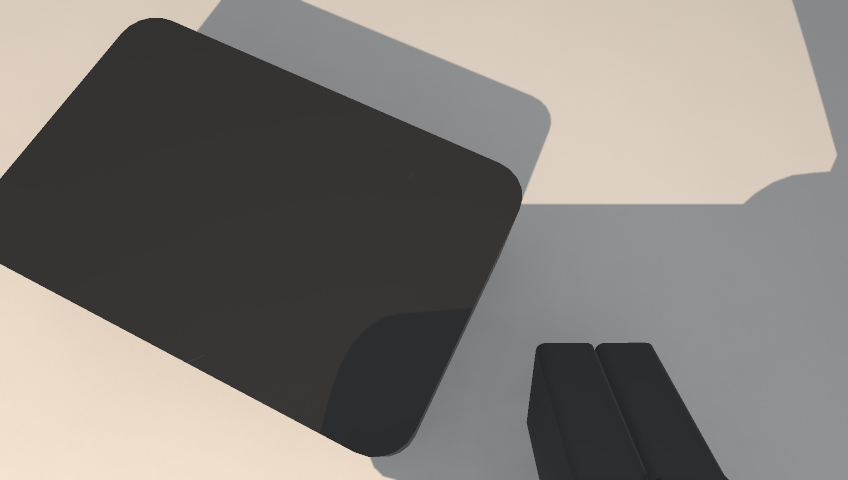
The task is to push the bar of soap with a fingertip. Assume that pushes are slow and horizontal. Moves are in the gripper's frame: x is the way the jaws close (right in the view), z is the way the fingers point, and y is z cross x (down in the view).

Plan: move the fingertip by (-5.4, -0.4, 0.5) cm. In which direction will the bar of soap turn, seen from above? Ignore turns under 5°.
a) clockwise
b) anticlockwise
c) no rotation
a

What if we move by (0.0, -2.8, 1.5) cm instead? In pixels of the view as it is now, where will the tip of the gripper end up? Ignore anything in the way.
(587, 208)
